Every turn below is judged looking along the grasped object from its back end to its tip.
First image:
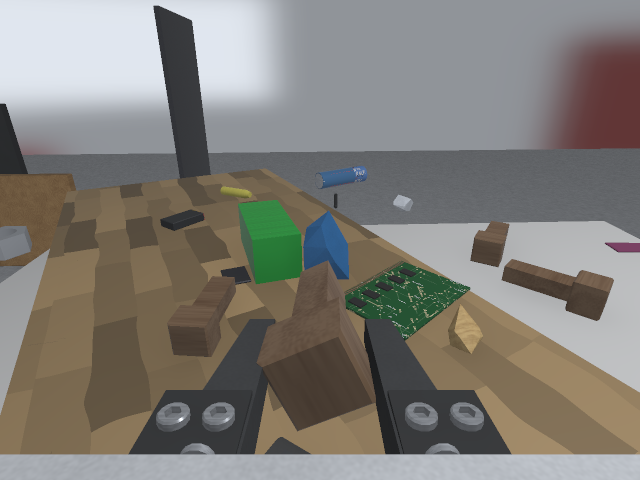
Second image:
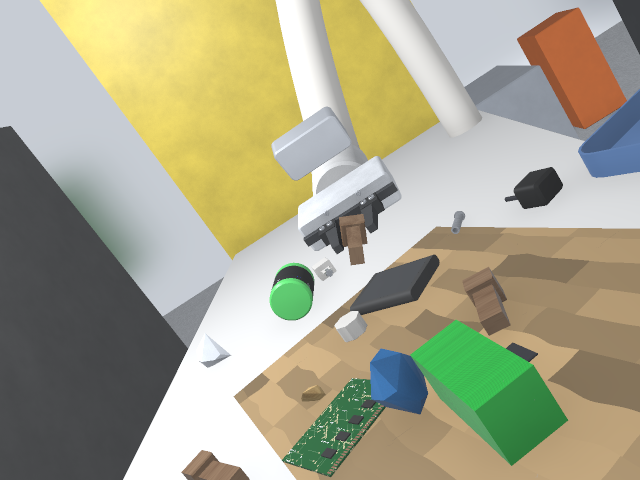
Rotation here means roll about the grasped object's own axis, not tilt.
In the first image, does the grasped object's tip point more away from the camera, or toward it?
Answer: away

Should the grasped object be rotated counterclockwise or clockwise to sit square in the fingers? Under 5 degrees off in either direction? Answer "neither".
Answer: clockwise

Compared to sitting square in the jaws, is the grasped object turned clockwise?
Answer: no
